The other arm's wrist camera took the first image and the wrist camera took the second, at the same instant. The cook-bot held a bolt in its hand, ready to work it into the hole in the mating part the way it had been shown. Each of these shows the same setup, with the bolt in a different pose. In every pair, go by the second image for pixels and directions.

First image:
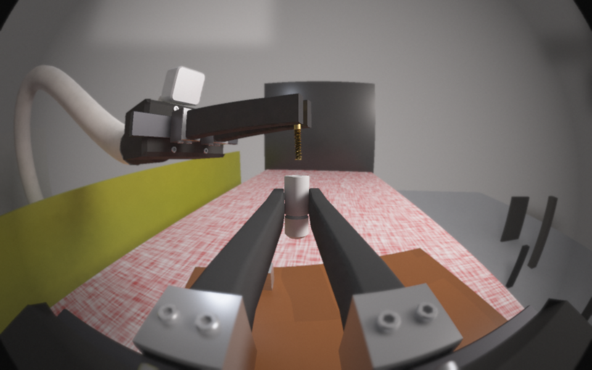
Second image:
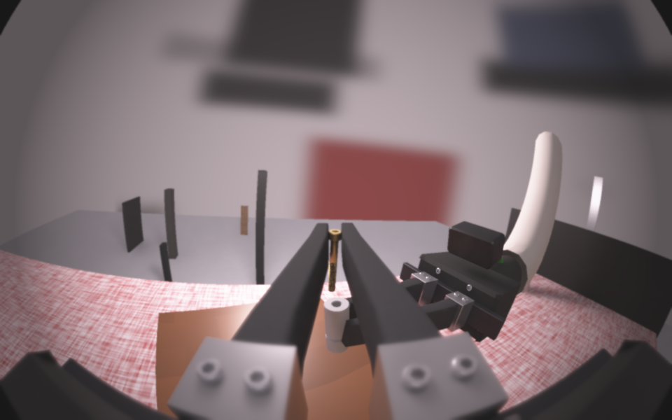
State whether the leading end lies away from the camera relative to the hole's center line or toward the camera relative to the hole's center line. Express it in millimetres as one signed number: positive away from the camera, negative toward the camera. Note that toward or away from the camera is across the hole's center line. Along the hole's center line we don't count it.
-0.2

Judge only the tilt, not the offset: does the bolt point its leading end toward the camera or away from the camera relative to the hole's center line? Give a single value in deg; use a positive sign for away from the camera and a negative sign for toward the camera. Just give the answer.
0

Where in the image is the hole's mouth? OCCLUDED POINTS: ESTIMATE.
x=336, y=303

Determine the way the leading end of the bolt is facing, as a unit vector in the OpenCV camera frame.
[-0.06, 0.97, 0.25]

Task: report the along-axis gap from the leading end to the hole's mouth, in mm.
9.2 mm

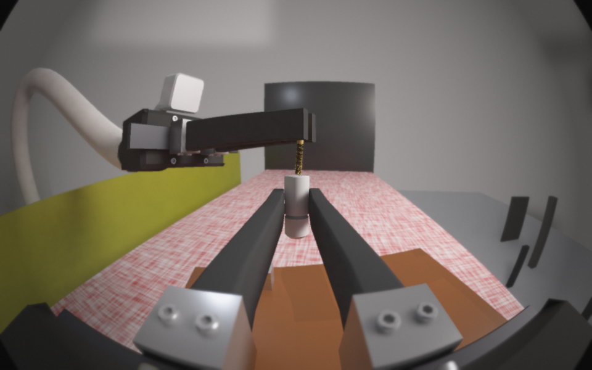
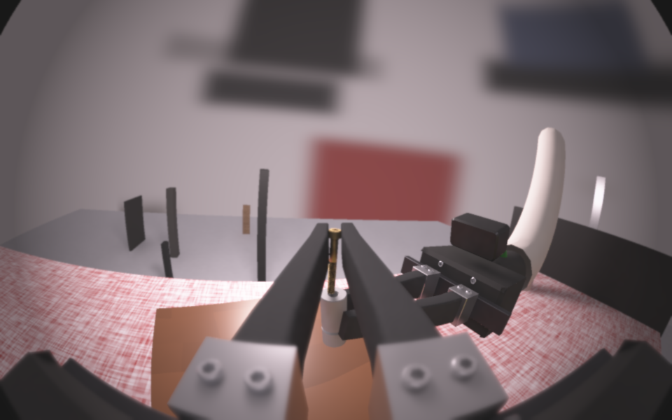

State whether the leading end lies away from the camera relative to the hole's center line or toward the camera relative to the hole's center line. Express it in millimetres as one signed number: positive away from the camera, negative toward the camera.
0.3

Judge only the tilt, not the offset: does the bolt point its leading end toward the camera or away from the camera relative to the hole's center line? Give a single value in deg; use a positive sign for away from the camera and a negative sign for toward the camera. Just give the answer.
-6

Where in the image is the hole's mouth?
x=333, y=293

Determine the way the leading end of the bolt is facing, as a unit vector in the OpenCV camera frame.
[-0.07, 0.99, 0.15]

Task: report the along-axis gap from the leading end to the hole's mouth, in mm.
0.9 mm

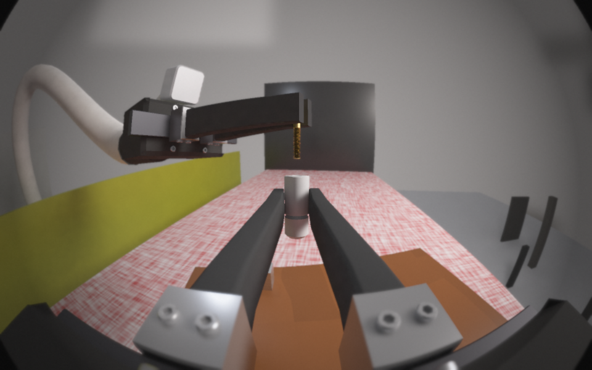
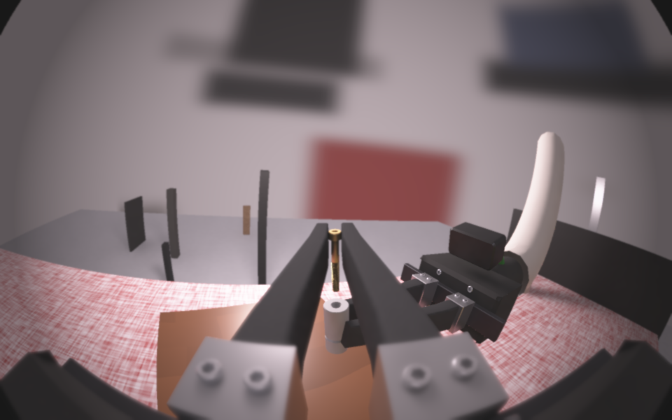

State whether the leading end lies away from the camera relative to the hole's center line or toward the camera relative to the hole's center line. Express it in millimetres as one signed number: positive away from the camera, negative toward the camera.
0.0

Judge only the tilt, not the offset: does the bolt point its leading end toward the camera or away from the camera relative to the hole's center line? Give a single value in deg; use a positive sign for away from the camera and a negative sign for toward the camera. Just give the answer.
0

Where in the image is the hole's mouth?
x=336, y=304

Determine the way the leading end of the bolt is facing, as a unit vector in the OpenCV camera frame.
[0.01, 0.97, 0.24]

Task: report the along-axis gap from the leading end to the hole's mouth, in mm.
9.6 mm

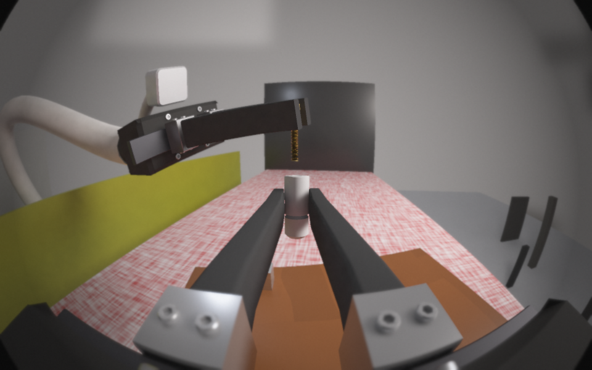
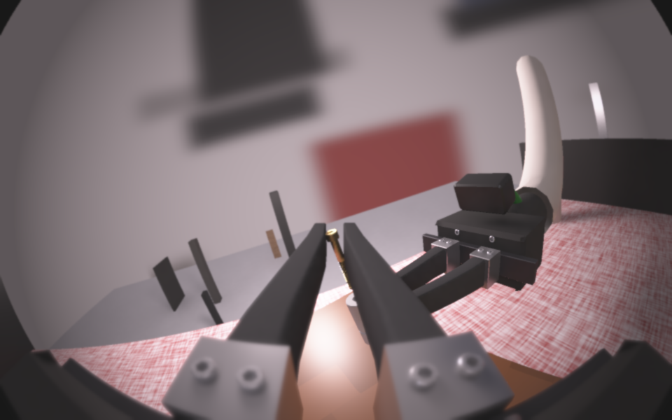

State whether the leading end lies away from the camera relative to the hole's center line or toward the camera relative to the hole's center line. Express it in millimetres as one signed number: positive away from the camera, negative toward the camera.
-1.2

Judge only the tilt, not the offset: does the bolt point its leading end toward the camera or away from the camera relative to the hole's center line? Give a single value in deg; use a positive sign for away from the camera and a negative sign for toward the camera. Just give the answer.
0

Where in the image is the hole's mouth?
x=357, y=297

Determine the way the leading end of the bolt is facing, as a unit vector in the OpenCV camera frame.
[0.34, 0.91, 0.24]

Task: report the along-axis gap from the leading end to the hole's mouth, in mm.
8.2 mm
